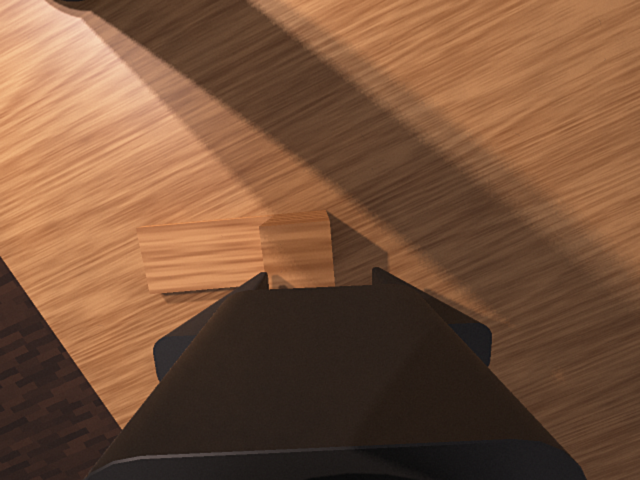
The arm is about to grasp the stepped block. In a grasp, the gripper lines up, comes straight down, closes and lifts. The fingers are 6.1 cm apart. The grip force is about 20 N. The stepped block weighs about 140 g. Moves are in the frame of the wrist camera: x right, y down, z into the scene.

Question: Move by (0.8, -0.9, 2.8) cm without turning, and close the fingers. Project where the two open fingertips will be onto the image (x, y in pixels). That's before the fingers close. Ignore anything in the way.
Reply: (287, 265) and (376, 261)

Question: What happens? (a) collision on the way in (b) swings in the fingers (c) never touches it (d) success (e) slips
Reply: a

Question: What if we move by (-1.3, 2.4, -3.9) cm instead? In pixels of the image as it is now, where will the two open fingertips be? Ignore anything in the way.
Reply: (225, 351) and (358, 346)

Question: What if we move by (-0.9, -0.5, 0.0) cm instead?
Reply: (253, 277) and (356, 272)
